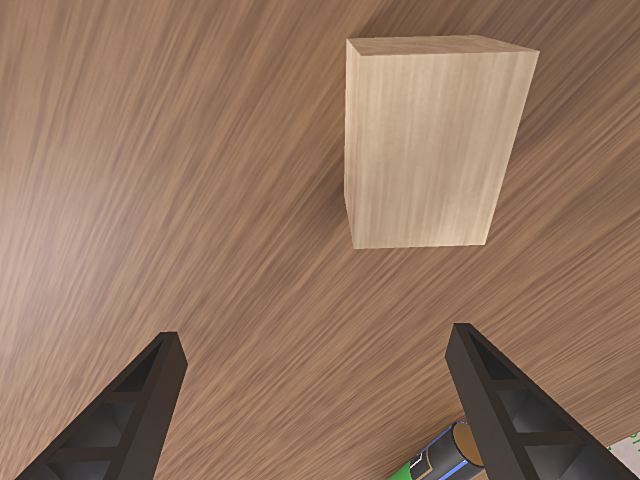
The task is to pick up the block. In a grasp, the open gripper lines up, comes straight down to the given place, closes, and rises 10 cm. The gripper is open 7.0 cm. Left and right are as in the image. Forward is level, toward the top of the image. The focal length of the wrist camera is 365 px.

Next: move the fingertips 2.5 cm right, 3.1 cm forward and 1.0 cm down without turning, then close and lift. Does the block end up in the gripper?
Yes

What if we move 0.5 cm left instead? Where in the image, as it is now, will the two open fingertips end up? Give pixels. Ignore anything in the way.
(163, 349) and (430, 340)

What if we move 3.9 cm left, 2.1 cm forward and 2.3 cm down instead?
(47, 233) and (298, 227)
